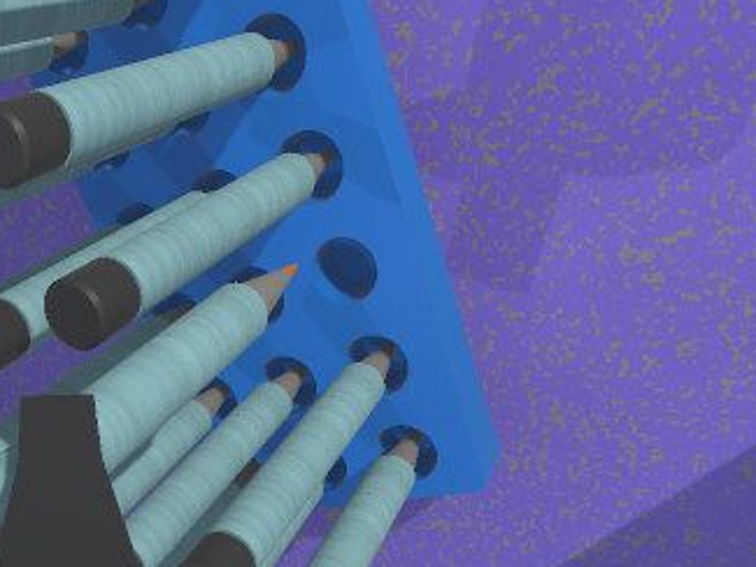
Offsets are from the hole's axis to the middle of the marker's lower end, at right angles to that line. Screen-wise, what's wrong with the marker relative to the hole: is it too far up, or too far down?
It's too far up on the screen.
